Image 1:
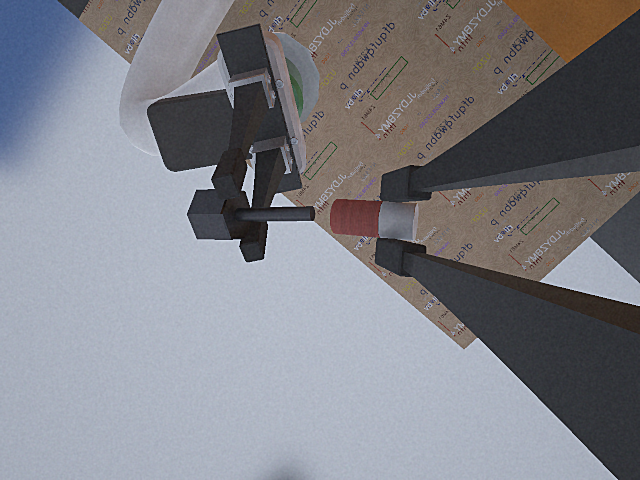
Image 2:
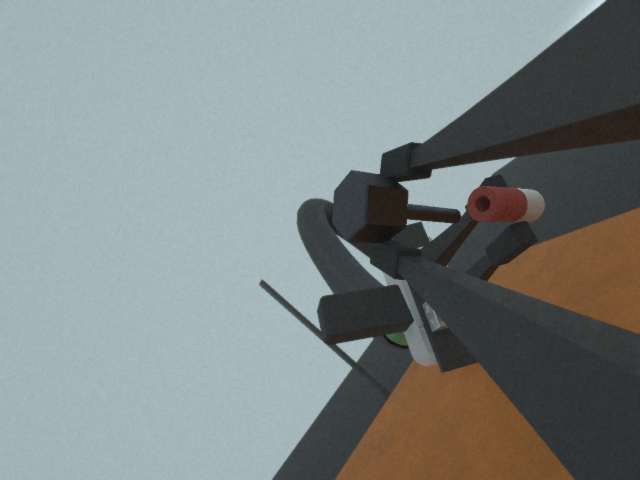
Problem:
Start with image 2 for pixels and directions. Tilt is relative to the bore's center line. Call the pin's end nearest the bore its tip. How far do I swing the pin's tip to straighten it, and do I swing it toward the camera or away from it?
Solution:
3°, away from the camera

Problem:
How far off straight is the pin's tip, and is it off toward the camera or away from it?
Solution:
3°, toward the camera

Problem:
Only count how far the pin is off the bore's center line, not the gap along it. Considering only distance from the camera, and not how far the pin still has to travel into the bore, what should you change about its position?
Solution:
Move it closer to the camera

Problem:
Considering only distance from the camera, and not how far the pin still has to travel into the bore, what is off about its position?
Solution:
It is too far from the camera

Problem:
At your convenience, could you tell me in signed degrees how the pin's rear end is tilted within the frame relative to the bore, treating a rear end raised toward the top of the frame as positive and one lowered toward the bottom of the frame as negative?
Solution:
+3°

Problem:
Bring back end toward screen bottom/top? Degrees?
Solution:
Toward screen bottom, 3°

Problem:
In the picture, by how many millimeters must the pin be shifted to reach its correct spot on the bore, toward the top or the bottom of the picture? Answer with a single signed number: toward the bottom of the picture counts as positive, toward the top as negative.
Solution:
-4 mm

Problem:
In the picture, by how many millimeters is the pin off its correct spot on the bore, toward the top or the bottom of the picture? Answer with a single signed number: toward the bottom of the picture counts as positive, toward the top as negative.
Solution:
+4 mm

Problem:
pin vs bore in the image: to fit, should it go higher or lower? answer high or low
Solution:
high
